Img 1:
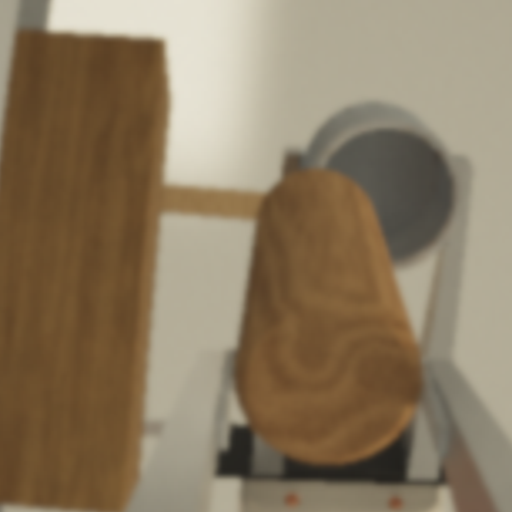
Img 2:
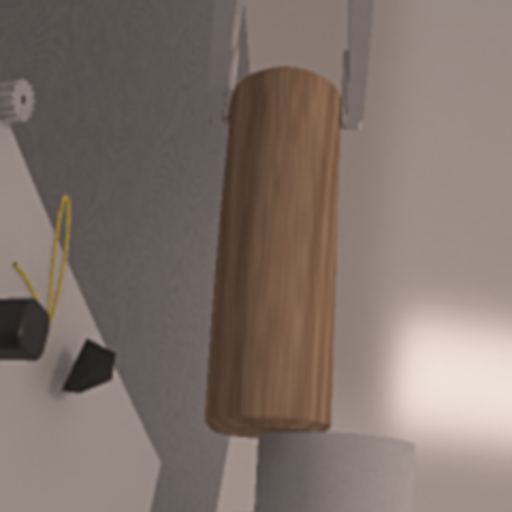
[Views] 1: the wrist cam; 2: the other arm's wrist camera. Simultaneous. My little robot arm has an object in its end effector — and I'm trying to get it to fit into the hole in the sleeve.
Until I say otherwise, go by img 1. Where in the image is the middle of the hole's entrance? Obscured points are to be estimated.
(385, 196)

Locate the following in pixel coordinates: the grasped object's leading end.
(315, 226)

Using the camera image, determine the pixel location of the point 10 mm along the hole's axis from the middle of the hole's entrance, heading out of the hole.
(389, 206)

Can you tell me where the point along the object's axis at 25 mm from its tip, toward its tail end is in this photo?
(318, 255)

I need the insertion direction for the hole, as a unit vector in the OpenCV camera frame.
[0.01, -0.39, 0.92]

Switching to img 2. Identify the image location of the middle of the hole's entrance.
(336, 441)

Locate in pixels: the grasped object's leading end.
(267, 433)

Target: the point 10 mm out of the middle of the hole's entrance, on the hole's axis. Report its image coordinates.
(338, 401)

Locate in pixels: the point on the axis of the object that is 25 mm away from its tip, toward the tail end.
(272, 328)

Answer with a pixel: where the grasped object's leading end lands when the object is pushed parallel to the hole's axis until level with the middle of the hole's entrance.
(267, 434)

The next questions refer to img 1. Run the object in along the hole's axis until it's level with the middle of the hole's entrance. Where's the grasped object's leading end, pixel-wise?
(315, 225)

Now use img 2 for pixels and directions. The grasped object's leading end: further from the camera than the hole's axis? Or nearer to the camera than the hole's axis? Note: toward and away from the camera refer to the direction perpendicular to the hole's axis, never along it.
nearer

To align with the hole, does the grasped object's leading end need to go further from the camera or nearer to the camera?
further

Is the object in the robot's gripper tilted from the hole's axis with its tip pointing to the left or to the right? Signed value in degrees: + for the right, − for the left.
0

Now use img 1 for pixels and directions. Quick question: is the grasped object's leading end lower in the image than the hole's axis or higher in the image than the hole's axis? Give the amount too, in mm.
7.4 mm lower

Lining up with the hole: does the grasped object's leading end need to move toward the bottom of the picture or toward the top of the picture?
up
